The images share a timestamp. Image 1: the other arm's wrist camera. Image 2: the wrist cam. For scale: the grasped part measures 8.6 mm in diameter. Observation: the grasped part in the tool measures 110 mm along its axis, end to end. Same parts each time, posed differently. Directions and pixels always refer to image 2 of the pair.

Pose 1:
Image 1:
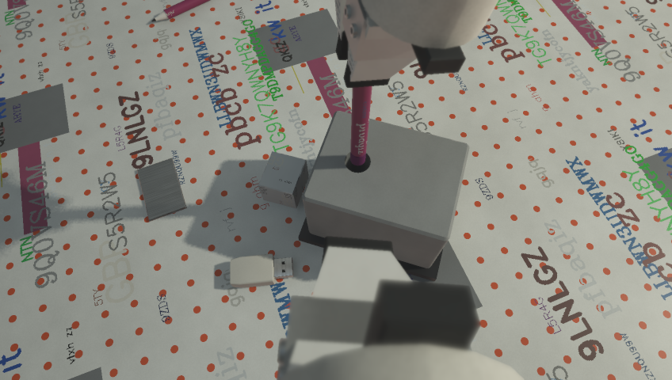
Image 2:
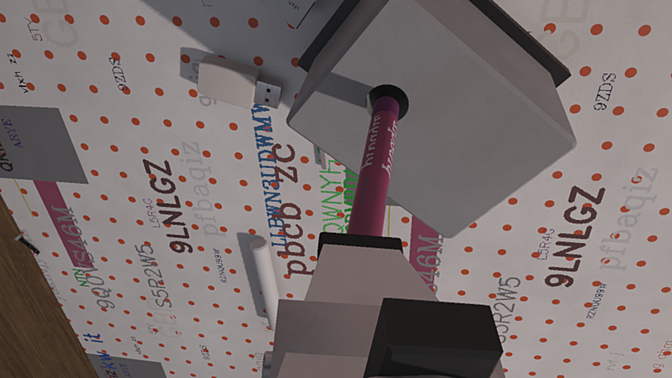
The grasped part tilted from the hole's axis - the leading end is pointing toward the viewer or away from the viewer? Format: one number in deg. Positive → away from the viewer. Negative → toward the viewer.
0.0
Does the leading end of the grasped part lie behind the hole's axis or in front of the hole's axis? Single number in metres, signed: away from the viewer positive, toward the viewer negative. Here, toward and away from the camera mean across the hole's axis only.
0.0000
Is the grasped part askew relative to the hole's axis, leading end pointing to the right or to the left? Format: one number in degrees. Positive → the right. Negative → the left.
0.0
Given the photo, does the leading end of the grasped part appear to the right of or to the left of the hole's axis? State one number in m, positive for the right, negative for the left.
0.0000
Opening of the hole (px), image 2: (387, 104)
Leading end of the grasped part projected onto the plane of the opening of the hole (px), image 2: (387, 104)
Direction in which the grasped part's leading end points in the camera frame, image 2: [0.16, -0.60, 0.79]

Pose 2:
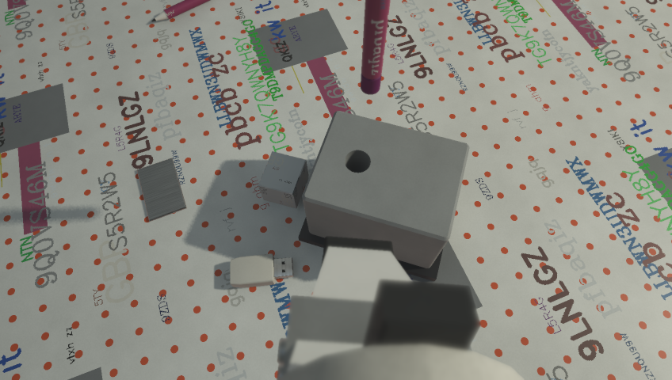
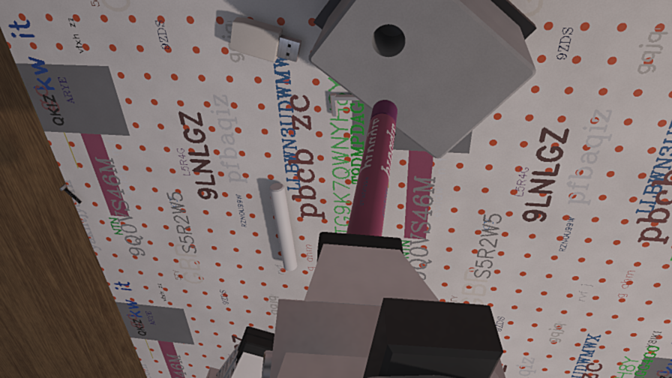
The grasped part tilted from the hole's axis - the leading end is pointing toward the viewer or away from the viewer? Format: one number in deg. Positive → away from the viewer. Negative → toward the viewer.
0.0
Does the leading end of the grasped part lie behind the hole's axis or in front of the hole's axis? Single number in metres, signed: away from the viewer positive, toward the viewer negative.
0.0001
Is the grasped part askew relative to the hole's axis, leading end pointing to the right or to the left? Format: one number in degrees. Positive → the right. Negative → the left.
0.0
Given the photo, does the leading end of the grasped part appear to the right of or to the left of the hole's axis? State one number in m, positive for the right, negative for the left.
0.0036
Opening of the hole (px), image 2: (388, 40)
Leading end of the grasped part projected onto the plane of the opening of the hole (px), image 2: (396, 42)
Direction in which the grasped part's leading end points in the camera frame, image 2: [0.15, -0.59, 0.80]

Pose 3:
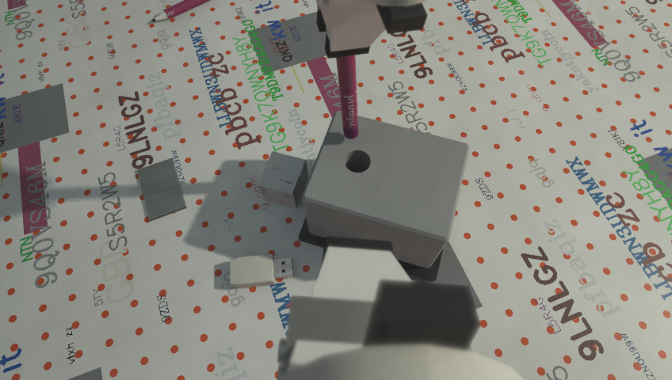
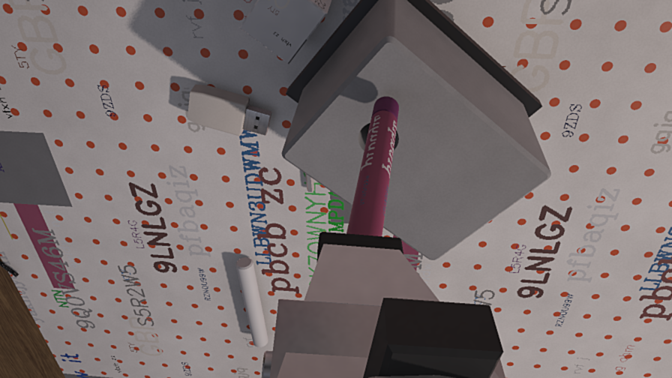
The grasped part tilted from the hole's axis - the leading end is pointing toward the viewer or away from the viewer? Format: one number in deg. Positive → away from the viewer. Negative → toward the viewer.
-0.6
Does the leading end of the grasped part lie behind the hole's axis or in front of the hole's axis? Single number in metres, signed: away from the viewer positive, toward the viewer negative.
-0.0160
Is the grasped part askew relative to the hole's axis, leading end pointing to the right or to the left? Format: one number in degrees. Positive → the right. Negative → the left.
3.5
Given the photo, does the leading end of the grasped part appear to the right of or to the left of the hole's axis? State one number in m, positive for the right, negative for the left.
0.0022
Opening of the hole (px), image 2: (378, 139)
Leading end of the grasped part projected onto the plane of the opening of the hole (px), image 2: (386, 99)
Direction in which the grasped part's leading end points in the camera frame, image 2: [0.16, -0.60, 0.79]
